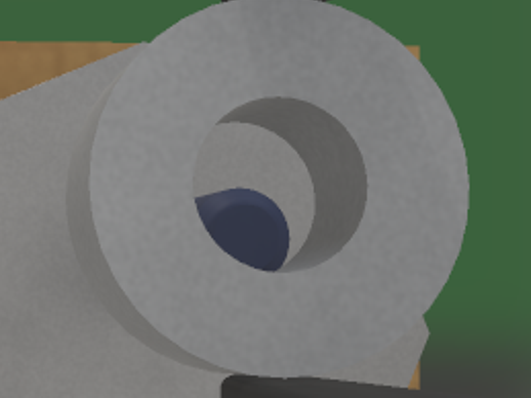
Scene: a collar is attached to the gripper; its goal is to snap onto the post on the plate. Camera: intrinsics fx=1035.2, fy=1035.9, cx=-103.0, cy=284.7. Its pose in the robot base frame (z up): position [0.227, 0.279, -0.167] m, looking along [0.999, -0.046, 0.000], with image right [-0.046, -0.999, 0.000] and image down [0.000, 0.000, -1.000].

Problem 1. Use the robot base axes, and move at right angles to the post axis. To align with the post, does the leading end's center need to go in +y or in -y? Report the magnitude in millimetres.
-y, 2 mm
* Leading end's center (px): (236, 200)

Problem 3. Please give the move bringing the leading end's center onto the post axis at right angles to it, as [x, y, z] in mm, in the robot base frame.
[0.0, -2.0, -3.4]

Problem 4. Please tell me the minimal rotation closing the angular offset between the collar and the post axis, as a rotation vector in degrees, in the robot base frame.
[0, -3, 0]
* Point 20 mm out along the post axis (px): (342, 226)

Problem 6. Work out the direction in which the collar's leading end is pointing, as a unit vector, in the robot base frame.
[1.00, -0.01, -0.06]
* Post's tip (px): (246, 238)
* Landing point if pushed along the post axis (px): (226, 203)
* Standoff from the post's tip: 3 mm

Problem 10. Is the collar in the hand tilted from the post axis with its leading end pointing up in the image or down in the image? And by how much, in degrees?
Down, 3 degrees

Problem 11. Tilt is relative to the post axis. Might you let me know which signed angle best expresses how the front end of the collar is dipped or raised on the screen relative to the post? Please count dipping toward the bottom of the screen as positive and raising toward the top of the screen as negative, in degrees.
+3°
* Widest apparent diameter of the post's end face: 67 px
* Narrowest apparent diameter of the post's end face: 65 px
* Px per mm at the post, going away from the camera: 9.9

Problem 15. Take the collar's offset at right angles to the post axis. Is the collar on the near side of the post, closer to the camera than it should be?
Yes
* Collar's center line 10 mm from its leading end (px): (278, 185)
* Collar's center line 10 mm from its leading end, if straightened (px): (279, 191)
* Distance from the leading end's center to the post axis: 4 mm
